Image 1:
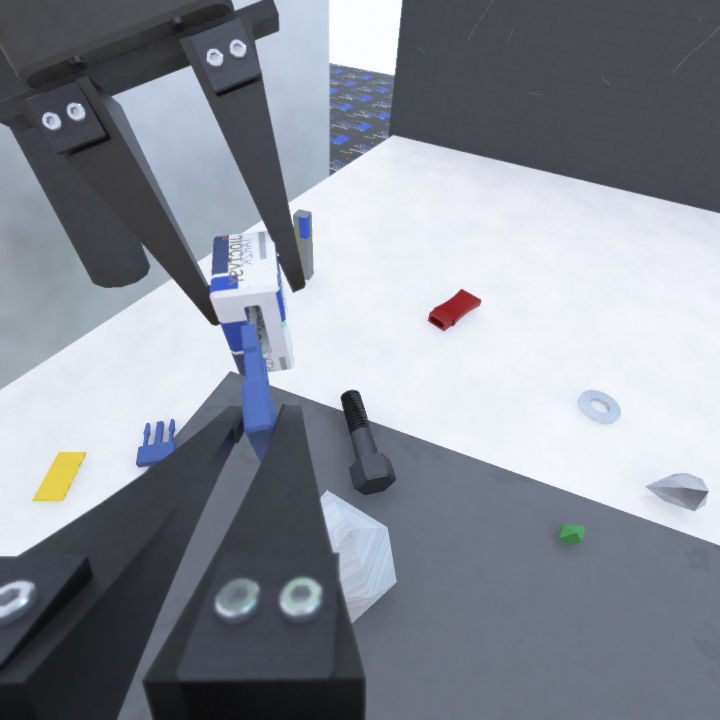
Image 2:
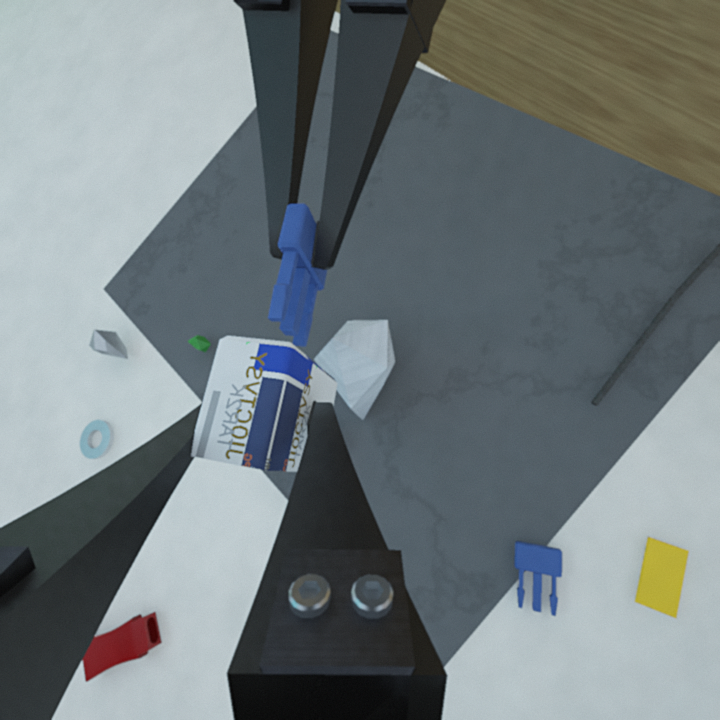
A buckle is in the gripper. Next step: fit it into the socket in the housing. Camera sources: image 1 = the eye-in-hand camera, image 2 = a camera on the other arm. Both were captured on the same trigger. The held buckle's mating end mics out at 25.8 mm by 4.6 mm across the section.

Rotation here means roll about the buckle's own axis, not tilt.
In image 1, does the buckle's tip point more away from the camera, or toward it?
Away

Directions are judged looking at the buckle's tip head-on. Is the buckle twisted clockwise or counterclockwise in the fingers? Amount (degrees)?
Counterclockwise, 1 deg

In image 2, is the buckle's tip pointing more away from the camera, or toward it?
Toward

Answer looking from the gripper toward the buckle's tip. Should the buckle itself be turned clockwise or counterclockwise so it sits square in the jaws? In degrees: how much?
Counterclockwise, 1 deg

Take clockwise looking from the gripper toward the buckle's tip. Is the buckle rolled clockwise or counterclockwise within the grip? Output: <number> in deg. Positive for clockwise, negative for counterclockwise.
1
